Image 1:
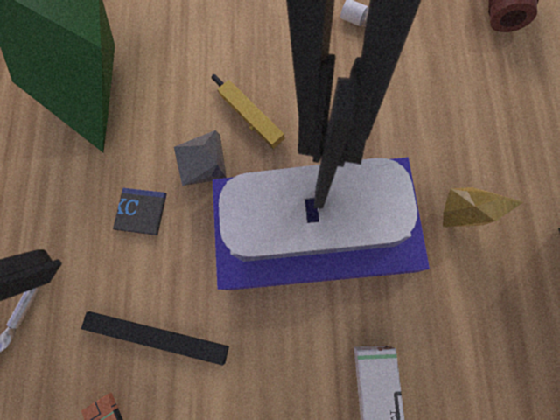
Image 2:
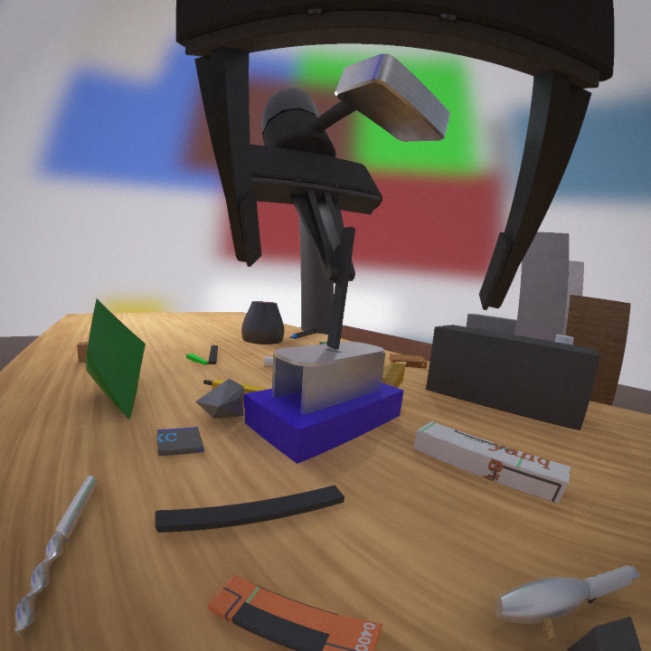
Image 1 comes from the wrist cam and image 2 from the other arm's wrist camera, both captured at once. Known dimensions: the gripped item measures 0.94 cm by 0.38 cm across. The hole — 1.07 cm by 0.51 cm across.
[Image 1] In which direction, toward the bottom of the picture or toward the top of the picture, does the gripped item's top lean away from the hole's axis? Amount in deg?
Down, 2 degrees
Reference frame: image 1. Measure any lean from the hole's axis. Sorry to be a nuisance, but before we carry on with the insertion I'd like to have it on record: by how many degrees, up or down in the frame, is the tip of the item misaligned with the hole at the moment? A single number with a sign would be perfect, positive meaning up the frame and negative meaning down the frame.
+2°
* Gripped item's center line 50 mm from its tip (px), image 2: (342, 274)
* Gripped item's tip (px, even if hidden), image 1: (319, 197)
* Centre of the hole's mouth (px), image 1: (312, 209)
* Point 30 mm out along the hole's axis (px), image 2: (337, 305)
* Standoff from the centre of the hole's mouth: 0.8 mm
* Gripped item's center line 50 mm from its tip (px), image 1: (330, 154)
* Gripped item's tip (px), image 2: (332, 347)
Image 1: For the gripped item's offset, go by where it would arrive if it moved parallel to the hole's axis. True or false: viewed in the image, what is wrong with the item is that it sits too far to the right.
True
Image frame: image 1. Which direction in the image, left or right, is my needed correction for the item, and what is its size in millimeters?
Left, 3.0 mm
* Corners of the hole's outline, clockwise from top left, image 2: (325, 349), (331, 348), (342, 352), (337, 353)
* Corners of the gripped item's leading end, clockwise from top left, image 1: (316, 187), (323, 188), (321, 207), (315, 207)
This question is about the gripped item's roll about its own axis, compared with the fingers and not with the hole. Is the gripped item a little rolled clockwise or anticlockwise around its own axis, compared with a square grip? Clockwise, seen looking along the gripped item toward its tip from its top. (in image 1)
Anticlockwise
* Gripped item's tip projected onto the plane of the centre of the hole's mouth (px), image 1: (319, 198)
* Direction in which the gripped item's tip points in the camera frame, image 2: [-0.13, 0.99, 0.11]
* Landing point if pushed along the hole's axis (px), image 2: (332, 348)
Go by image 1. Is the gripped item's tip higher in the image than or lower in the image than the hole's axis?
Higher
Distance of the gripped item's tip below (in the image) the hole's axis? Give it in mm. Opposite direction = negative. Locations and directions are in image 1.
-5.0
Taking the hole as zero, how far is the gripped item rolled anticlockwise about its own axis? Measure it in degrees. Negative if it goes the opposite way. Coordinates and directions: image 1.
-11
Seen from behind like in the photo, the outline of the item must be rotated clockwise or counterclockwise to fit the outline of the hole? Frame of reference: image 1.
counterclockwise
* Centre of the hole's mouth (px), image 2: (334, 350)
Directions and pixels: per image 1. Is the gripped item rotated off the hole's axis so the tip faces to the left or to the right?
Left
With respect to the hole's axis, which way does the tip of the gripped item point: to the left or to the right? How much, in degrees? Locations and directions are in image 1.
Left, 3 degrees
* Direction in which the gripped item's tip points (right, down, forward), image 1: [0.04, 0.21, 0.98]
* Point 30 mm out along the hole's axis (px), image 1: (311, 188)
